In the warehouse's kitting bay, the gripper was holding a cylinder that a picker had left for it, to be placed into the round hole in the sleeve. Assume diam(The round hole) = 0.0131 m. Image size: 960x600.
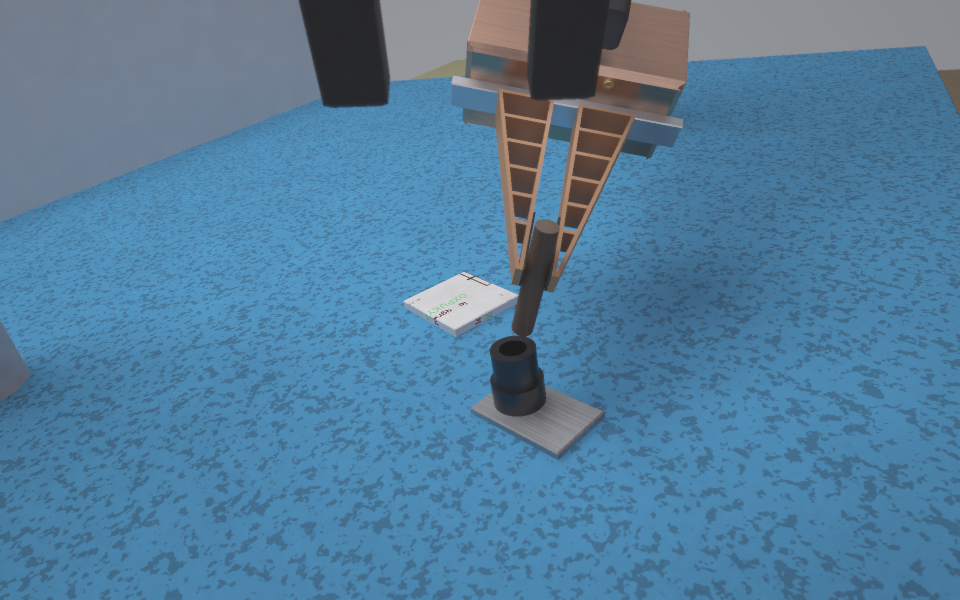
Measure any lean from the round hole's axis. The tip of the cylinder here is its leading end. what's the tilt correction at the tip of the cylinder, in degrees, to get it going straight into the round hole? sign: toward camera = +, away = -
+12°
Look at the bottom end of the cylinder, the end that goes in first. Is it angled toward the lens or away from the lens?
away
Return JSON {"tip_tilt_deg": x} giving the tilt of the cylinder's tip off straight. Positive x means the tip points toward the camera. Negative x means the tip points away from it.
{"tip_tilt_deg": -12}
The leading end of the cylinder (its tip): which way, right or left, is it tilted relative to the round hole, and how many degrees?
Left, 15°
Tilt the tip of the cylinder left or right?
Right
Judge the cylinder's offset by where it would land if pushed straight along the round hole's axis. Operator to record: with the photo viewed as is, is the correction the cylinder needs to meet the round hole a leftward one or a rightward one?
Leftward
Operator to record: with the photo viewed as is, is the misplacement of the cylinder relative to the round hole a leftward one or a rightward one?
Rightward
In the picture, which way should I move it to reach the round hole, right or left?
left
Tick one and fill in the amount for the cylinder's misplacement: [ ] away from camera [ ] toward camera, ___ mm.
Away from camera, 3 mm
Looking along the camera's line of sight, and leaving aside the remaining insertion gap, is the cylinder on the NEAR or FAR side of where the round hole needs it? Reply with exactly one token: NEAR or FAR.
FAR
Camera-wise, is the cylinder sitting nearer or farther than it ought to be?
farther
